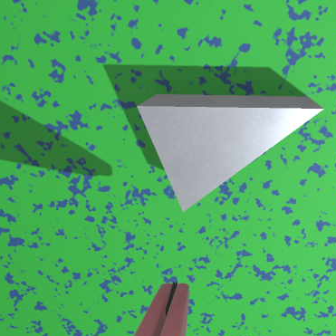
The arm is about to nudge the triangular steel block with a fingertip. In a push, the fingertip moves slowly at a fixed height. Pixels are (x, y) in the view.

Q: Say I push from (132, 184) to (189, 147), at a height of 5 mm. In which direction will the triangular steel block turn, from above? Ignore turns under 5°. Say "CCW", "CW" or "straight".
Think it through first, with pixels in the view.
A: In the view, it goes mostly right.
The center of mass is at (216, 134). Projected to the push's height, it's at (218, 127).
The push's line passes through the center of mass.
Pushing right, through the center of mass, slides it with almost no turn.
Answer: straight
